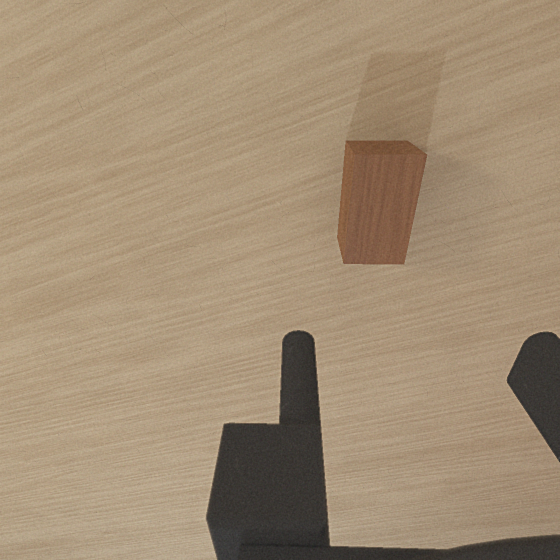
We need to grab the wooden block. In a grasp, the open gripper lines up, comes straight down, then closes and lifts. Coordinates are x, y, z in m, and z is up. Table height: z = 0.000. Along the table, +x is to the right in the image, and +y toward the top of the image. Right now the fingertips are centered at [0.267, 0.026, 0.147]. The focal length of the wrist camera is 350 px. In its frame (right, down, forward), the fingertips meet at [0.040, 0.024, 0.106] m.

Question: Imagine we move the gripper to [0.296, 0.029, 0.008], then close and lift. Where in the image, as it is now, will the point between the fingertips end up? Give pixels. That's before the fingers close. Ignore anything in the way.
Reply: [397, 198]

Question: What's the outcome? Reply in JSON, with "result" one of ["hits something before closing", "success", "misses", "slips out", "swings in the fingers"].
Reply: {"result": "hits something before closing"}
